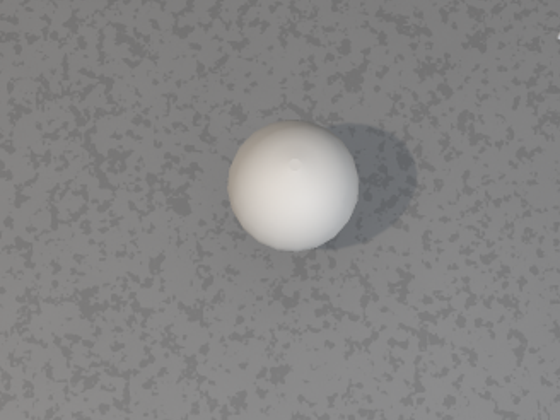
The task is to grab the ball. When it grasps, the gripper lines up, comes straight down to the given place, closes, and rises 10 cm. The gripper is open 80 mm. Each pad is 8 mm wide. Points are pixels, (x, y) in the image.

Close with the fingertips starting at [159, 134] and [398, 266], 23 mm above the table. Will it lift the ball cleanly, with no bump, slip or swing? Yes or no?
Yes
